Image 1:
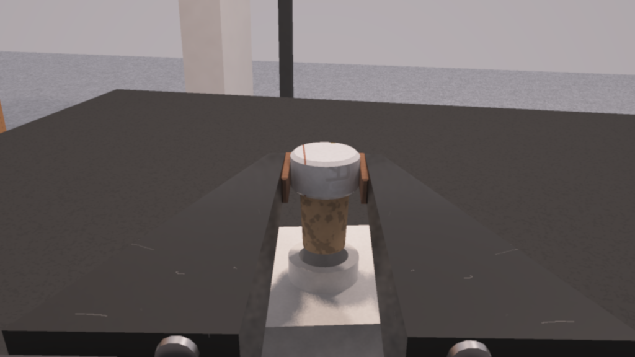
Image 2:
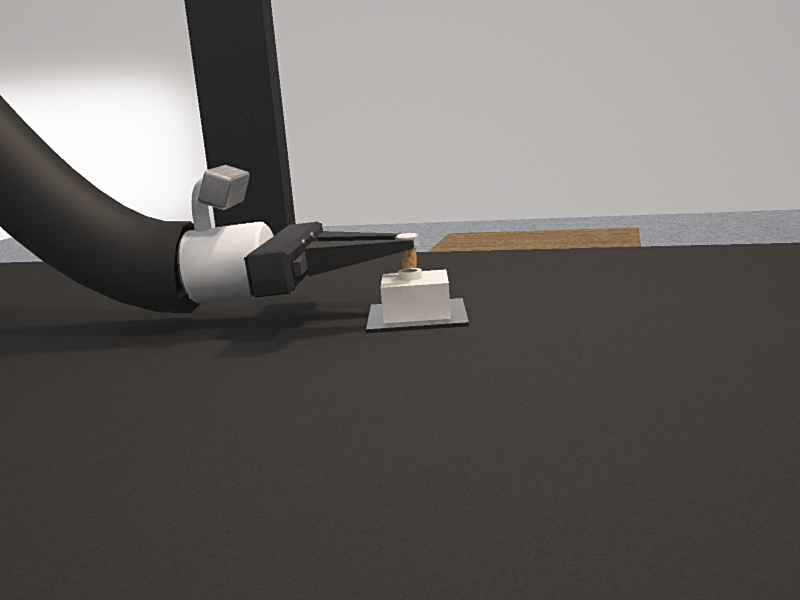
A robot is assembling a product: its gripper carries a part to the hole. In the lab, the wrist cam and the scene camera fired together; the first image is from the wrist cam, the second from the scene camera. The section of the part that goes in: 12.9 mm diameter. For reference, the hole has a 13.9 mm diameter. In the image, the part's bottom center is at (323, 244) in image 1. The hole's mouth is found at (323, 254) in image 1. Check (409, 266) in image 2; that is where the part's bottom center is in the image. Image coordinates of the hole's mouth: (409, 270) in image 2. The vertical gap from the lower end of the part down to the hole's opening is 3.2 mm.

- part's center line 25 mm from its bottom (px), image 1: (325, 158)
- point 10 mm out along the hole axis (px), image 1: (323, 222)
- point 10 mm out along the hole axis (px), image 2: (408, 258)
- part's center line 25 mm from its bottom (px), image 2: (407, 237)
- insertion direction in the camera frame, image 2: [0.08, 0.97, 0.25]
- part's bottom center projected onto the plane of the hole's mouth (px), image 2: (409, 270)
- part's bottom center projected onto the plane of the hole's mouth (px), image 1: (323, 254)
